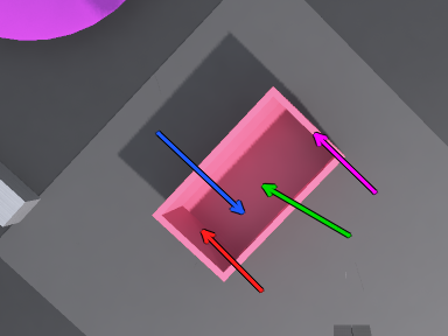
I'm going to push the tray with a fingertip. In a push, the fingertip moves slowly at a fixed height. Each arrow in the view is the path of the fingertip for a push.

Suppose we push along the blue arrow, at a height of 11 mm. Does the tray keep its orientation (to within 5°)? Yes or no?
No
